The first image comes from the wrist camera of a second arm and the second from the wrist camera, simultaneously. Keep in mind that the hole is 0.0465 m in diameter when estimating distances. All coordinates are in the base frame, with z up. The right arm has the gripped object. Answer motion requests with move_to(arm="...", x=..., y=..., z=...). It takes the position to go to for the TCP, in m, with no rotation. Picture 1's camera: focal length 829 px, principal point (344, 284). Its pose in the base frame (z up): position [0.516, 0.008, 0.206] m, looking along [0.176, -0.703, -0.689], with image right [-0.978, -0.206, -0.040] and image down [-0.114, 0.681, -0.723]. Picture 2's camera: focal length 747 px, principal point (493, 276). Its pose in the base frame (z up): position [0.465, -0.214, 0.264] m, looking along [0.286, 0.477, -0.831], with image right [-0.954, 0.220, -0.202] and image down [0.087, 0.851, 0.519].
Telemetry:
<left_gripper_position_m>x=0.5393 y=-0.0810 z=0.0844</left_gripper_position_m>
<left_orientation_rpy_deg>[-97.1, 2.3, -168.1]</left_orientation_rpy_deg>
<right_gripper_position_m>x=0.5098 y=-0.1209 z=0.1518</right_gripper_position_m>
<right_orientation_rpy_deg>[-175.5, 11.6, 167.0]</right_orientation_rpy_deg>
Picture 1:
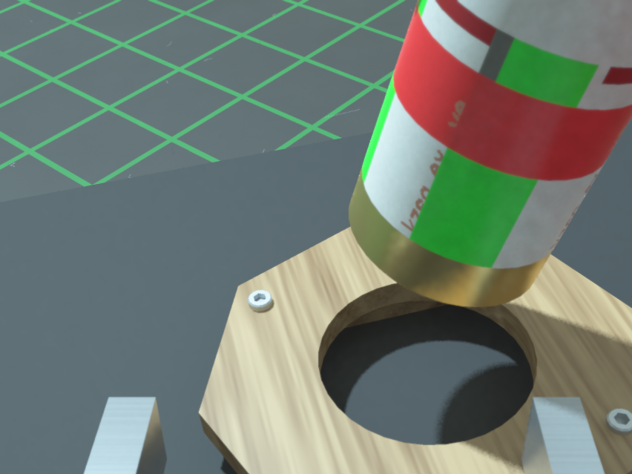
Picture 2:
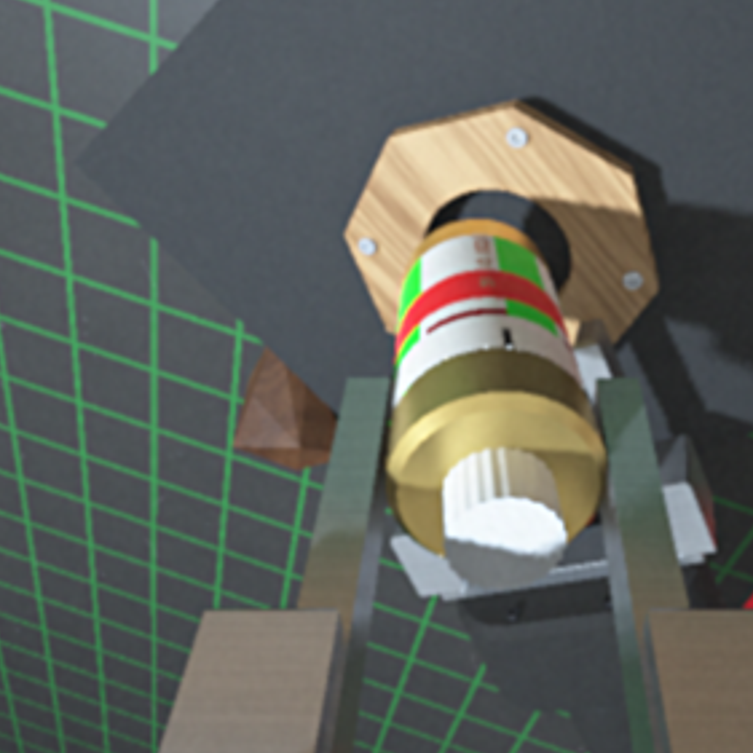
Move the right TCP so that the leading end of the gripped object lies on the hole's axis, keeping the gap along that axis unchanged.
move_to(arm="right", x=0.5111, y=-0.1138, z=0.1518)
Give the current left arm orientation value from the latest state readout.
[-97.1, 2.3, -168.1]
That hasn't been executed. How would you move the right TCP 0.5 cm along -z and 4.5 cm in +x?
move_to(arm="right", x=0.5548, y=-0.1209, z=0.1468)
